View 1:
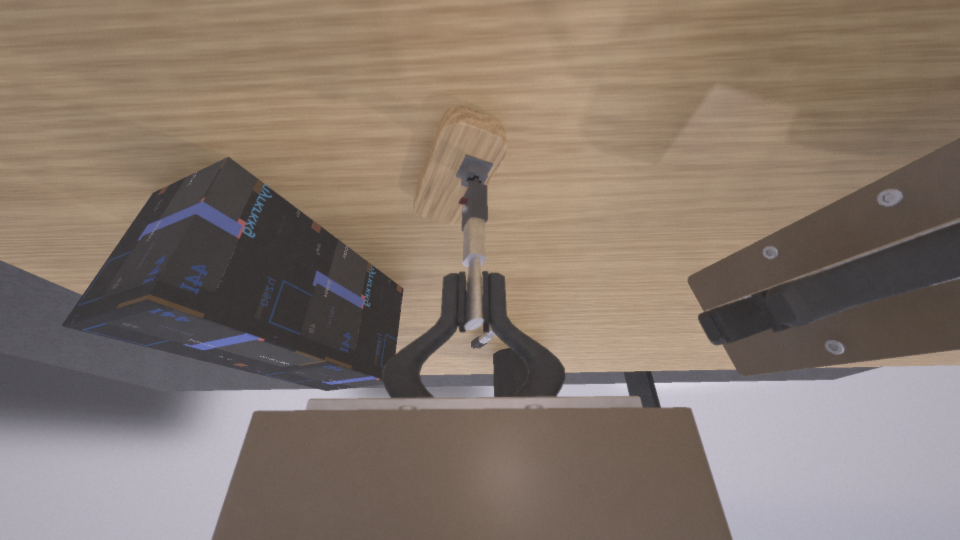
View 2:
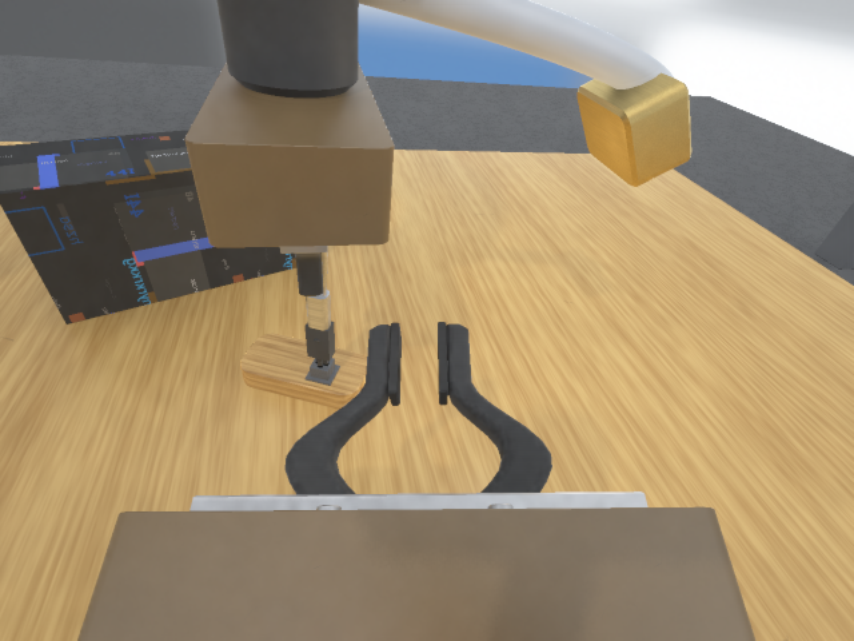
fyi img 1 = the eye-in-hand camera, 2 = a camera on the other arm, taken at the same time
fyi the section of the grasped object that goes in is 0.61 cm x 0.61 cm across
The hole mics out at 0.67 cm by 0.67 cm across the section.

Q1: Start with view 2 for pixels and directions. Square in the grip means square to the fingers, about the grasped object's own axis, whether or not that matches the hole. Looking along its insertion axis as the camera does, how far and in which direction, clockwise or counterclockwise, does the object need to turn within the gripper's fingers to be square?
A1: It needs to turn 24.8° counterclockwise in the fingers.

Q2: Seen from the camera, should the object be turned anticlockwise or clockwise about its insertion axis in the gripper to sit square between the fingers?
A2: Anticlockwise
